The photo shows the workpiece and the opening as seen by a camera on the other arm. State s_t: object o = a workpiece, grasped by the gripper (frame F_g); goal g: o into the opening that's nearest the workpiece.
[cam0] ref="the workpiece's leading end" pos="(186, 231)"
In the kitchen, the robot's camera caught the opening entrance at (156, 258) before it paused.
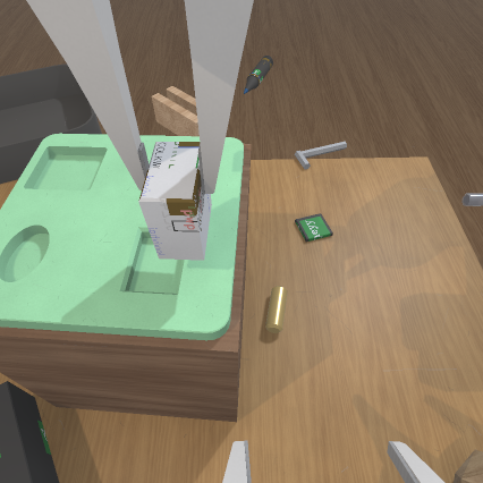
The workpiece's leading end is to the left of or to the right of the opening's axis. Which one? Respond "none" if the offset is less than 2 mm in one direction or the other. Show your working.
Leading end at (186, 231), opening at (156, 258)
Gap along the axis ≈ 15.1 mm
Pushed straight in, it lands at (190, 254)
Its miss has a component of 33.9 px right
Scale that way ≈ 2.23 px/mm
Offset = 33.9 / 2.23 = 15.2 mm
=> Right

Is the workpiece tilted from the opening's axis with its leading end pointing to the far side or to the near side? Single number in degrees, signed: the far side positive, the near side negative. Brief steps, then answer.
Leading end at (186, 231)
30 mm back along its center line: (174, 175)
If it were straight, that would be at (176, 173)
The difference has a component of 1.4 px to the near side
At about 1.91 px/mm, that's 1.4 / 1.91 = 0.7 mm
Its tail end leans asin(0.7 / 30) = 1° that way, so its leading end points to the far side
=> +1
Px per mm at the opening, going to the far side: 1.7
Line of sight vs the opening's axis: 39°
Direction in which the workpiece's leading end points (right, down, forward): [0.06, 0.53, 0.84]
